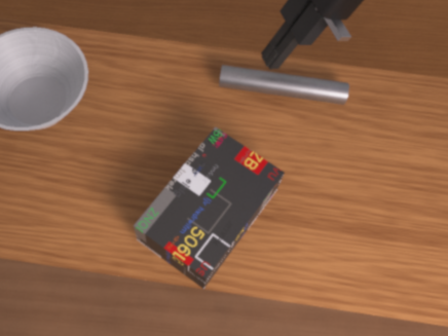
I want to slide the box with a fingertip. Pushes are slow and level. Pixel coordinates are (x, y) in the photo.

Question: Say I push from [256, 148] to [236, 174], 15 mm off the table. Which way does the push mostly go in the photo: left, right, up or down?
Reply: down

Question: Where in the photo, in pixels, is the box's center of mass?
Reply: [209, 206]

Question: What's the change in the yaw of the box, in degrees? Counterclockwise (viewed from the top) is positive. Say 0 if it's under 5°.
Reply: 0
